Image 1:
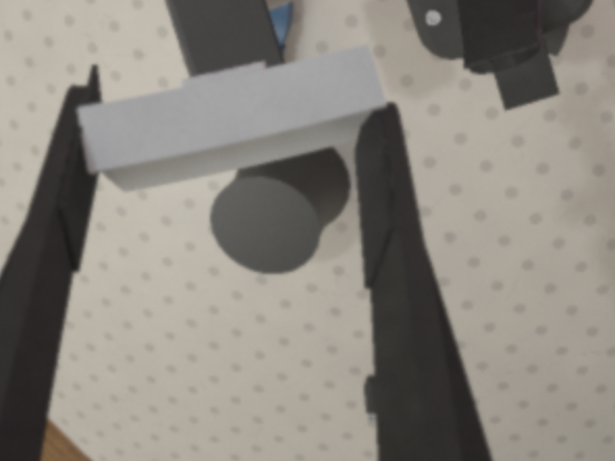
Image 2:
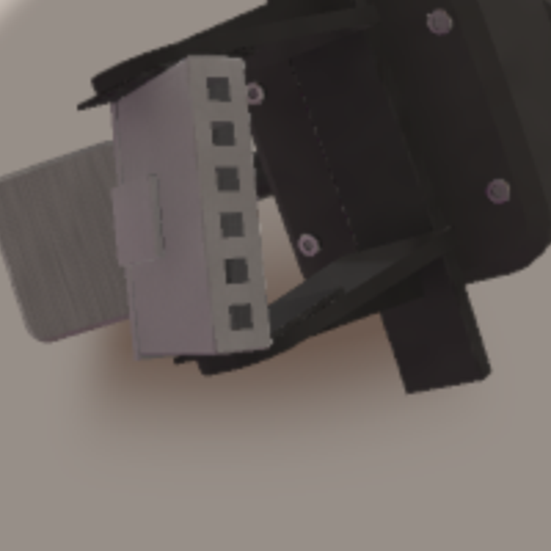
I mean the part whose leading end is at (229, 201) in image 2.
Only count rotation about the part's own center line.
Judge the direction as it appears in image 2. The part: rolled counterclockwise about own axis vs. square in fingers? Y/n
No

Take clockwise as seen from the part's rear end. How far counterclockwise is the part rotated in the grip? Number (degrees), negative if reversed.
16

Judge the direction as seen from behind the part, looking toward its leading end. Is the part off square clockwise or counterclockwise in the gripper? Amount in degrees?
Counterclockwise, 16°

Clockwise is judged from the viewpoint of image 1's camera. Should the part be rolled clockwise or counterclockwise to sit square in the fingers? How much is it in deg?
Clockwise, 16°
